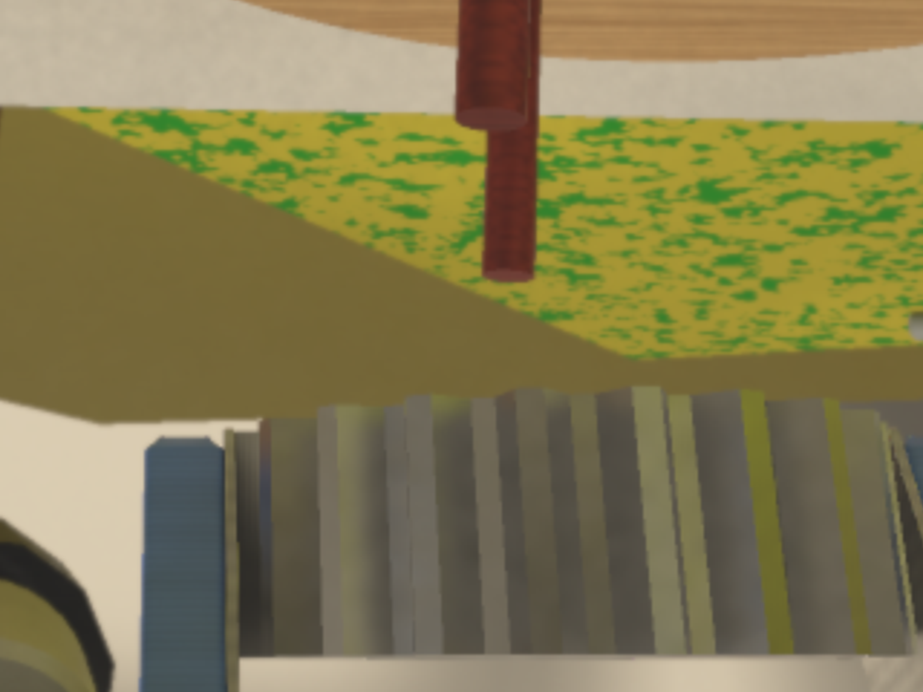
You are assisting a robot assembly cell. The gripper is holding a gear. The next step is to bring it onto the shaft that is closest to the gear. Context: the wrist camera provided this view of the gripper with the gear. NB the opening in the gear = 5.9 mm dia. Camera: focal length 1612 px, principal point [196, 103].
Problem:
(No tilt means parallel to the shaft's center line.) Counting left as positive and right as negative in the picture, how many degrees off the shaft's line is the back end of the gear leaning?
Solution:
-5.2°
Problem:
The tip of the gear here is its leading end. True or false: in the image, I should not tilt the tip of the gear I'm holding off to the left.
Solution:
True
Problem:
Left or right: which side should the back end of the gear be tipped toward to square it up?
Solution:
Left
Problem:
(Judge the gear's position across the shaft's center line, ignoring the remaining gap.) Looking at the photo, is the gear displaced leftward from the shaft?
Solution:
No
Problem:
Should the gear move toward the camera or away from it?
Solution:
away
